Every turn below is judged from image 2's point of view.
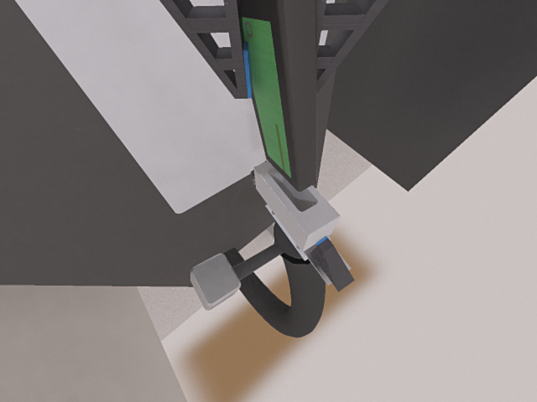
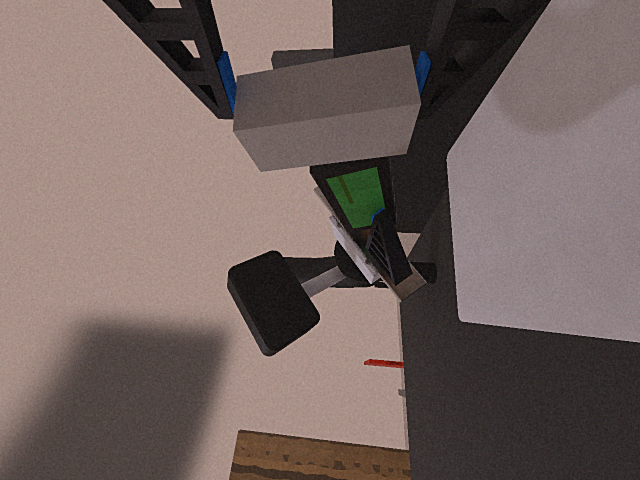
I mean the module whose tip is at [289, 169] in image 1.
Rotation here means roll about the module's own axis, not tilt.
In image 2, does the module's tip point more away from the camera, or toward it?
toward
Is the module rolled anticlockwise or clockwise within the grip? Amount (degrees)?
clockwise, 30°
